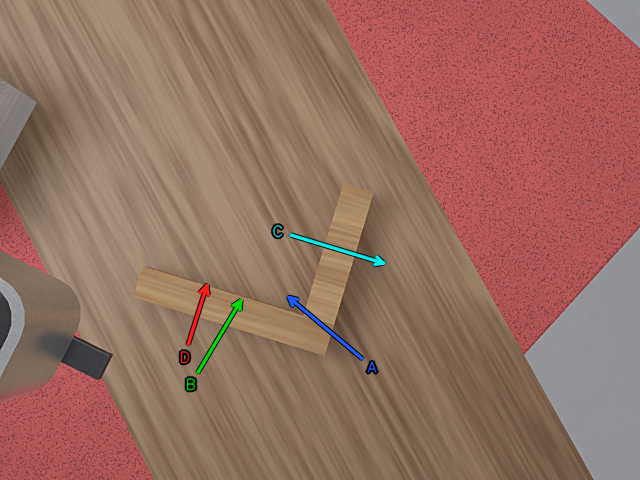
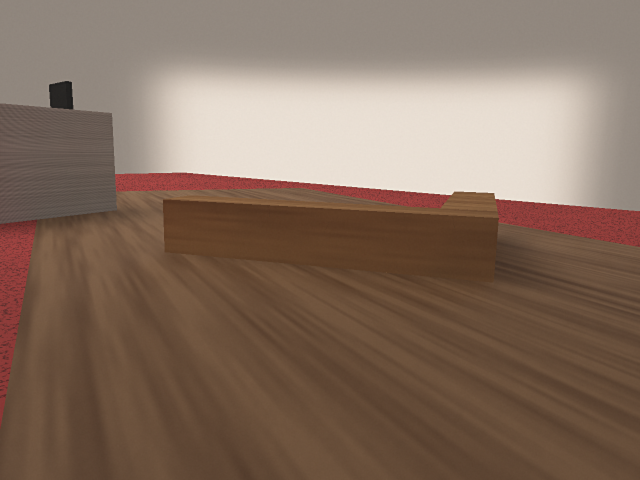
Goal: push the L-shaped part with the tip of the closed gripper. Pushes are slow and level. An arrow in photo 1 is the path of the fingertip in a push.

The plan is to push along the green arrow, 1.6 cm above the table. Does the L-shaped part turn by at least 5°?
Yes
